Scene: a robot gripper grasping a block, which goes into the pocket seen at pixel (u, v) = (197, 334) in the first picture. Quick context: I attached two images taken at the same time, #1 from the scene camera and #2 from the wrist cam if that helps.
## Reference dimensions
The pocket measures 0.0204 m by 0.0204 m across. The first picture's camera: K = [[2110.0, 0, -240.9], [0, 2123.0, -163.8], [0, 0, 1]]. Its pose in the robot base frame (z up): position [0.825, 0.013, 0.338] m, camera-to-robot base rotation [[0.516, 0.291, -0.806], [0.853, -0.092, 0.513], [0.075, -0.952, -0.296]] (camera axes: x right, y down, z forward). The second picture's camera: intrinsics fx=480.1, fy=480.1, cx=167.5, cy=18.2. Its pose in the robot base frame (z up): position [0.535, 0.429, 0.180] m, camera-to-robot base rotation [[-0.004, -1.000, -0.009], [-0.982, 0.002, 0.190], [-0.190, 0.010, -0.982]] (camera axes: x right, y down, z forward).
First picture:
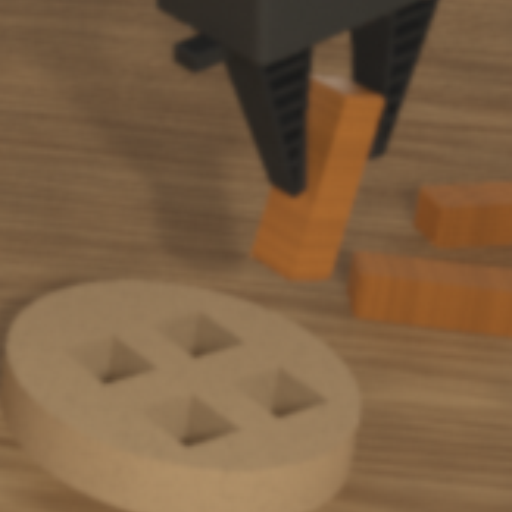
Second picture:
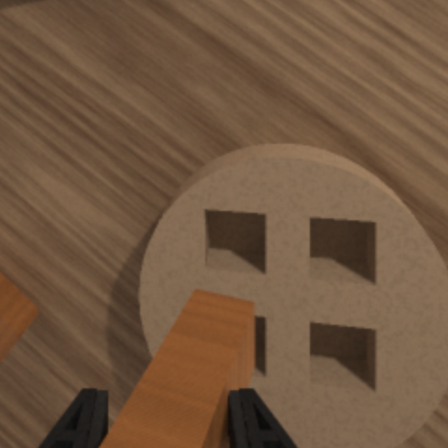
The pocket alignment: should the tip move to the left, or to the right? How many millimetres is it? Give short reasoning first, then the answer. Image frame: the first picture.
Tip at [289, 269], pocket at [197, 334]
Gap along the axis ≈ 37.0 mm
Pushed straight in, it lands at [270, 384]
Its miss has a component of 80.1 px to the right
Scale that way ≈ 3.5 px/mm
Offset = 80.1 / 3.5 = 22.9 mm
Answer: 22.9 mm left

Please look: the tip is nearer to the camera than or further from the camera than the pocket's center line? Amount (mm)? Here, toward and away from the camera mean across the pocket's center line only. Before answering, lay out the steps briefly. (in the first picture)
The first picture: tip at [289, 269], pocket at [197, 334]
The second picture: tip at [225, 323], pocket at [235, 343]
Let g be the gap along the axis, d the offset away from the first picture's camera, and s the offset to the right in the first picture
s ≈ 22.9 mm
In the first picture it looks 22.7 mm out along the axis: 0.88 g + 0.48 d - 0.01 s = 22.7
In the second picture it looks -3.0 mm across the axis (right is positive): -0.69 d - 0.73 s = -3.0
Solving: g = 36.9 mm, d = -19.9 mm
Answer: 19.9 mm nearer

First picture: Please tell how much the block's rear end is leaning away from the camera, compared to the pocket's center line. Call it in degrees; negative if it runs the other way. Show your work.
If it were straight, the block would be seen about 63° from end-on
It's seen about 72° from end-on
Its rear end leans 72 - 63 = 9° further from the camera, so its tip points nearer to the camera
Answer: 9

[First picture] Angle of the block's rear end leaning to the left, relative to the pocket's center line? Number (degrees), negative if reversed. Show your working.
Tip at [289, 269]
50 mm back along its center line: [339, 104]
If it were straight, that would be at [316, 107]
The difference has a component of 23.1 px to the right
At about 3.73 px/mm, that's 23.1 / 3.73 = 6.2 mm
Its rear end leans asin(6.2 / 50) = 7° that way, so its tip points to the left
Answer: -7
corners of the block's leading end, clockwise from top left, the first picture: [254, 258], [288, 258], [324, 280], [290, 281]
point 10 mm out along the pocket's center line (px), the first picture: [201, 304]
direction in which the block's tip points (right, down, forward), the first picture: [-0.23, 0.95, 0.18]
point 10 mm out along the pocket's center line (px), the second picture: [233, 364]
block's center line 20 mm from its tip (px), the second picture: [201, 378]
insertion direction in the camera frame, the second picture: [0.19, -0.01, 0.98]
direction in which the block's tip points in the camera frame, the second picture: [0.38, -0.02, 0.93]
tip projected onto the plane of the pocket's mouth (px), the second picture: [233, 253]

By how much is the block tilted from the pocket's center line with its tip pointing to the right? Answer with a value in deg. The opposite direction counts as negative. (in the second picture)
11
